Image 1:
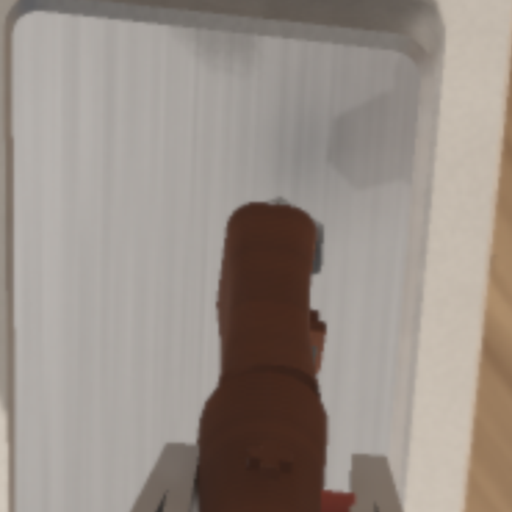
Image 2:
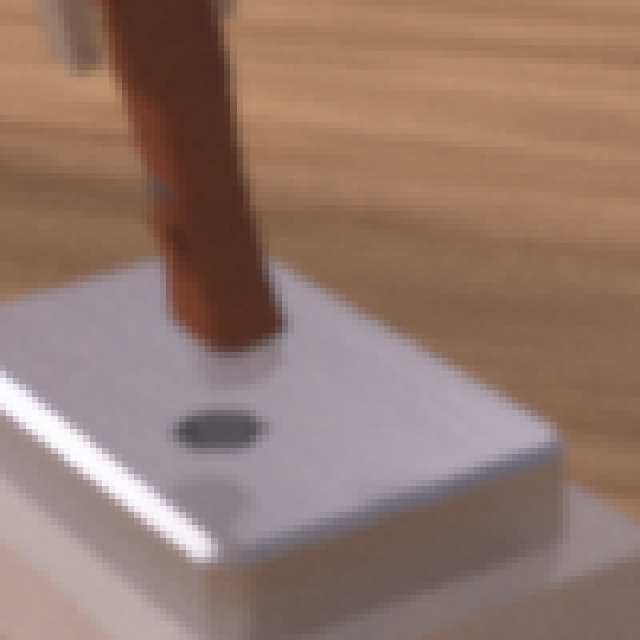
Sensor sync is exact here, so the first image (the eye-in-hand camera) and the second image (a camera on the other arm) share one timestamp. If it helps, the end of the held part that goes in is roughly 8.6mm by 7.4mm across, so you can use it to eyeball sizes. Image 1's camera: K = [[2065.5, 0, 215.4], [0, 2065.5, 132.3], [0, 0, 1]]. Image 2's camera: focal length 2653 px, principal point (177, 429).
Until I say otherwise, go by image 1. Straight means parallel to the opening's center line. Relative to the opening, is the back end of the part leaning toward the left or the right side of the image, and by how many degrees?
Toward the right side, 9.4 degrees

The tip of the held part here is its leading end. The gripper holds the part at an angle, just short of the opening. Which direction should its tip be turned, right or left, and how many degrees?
Right, 9.4 degrees

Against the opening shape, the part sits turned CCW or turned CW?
CW

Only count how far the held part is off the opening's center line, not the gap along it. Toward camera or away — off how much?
4.6 mm toward the camera.

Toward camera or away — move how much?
4.6 mm away from the camera.

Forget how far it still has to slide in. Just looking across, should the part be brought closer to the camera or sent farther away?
farther away
